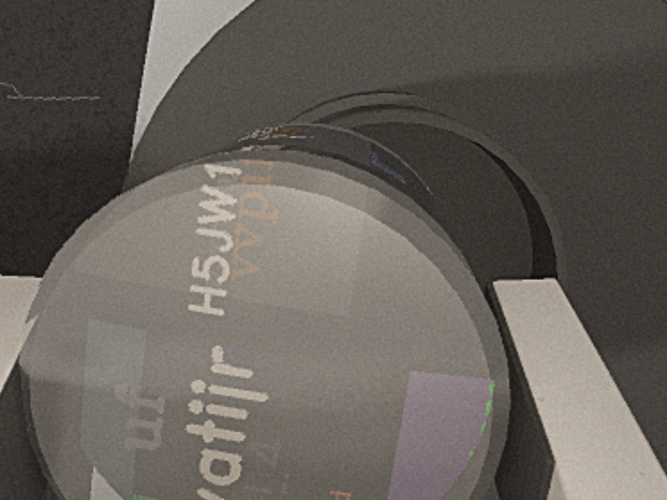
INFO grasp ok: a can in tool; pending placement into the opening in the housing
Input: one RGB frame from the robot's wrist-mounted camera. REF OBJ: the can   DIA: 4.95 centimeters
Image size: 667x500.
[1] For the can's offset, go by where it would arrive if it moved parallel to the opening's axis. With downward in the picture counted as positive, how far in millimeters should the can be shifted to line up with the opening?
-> +4.0 mm
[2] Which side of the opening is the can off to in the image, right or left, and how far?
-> Left, 14.9 mm
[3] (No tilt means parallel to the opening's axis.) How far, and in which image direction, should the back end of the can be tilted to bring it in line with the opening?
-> 3° to the right
